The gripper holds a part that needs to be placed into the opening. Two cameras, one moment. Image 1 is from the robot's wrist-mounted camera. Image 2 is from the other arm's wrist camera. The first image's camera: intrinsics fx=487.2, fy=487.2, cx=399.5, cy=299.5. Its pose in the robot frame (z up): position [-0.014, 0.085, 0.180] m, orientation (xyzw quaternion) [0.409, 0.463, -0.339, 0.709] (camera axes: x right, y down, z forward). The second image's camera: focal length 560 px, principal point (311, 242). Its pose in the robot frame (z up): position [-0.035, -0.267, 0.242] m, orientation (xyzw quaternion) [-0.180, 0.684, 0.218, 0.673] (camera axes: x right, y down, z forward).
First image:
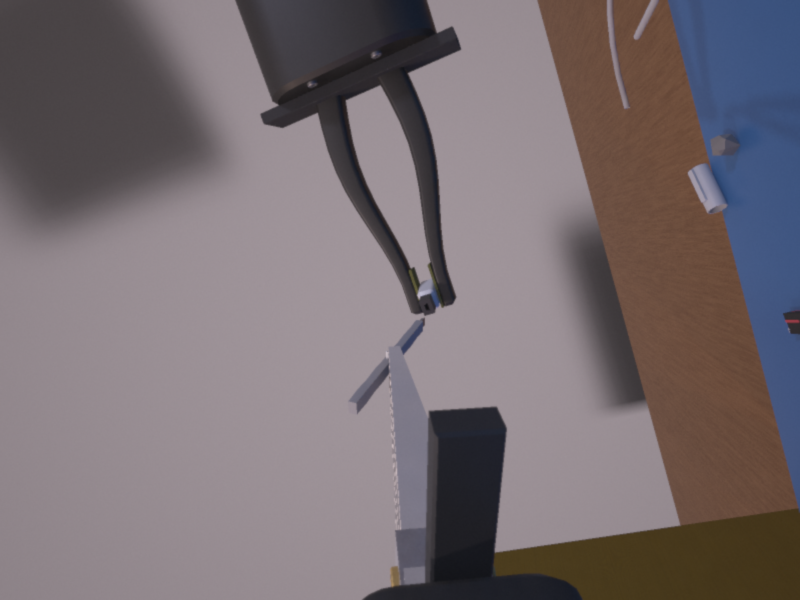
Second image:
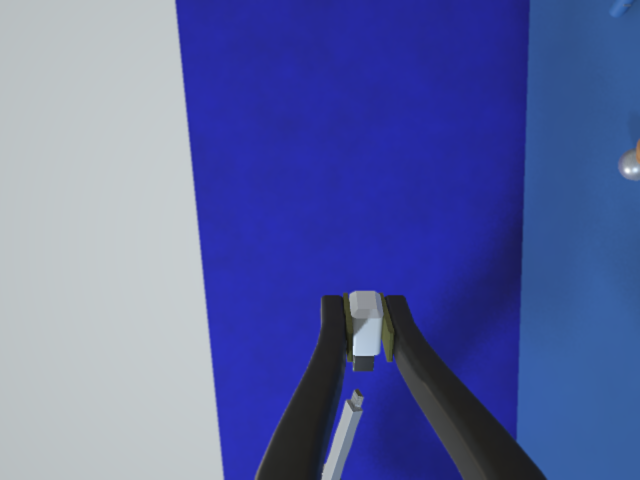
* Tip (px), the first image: (423, 320)
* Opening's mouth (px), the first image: (426, 307)
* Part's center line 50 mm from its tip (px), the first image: (381, 372)
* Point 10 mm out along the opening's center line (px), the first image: (425, 316)
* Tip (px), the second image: (358, 392)
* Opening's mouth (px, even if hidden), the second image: (362, 361)
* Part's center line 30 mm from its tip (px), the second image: (336, 459)
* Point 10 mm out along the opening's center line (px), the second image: (360, 383)
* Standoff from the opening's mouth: 14 mm
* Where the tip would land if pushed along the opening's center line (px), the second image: (360, 360)
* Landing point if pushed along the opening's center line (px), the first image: (426, 307)
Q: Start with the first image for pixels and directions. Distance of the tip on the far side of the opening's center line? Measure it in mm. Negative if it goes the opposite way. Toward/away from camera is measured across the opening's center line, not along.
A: 0
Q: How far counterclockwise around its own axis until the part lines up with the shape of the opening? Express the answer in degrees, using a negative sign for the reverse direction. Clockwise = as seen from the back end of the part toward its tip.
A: +21
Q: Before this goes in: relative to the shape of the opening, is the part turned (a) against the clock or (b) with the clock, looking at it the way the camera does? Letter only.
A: b
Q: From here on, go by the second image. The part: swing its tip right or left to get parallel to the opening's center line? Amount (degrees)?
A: Left, 11°
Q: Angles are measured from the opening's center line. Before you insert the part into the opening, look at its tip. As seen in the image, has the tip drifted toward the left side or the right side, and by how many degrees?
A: The right side, 11 degrees
